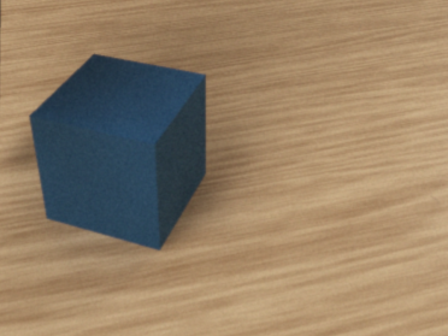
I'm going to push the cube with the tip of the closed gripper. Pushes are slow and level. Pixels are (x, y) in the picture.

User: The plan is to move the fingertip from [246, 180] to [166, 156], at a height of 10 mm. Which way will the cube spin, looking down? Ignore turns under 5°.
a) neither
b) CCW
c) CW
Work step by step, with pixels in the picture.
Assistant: In the picture, it goes mostly left.
The center of mass is at [125, 147]. Projected to the push's height, it's at [127, 169].
The push's line passes above the center of mass.
Pushing left, above the center of mass, turns it counterclockwise.
Answer: b
